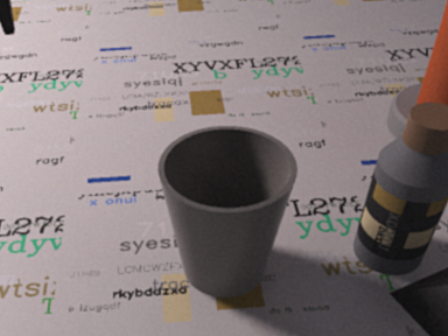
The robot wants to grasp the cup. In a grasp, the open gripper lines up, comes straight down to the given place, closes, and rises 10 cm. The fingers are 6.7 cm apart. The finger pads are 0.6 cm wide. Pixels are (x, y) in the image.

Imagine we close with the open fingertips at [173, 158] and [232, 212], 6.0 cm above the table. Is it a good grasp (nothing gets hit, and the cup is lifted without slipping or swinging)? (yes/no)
yes
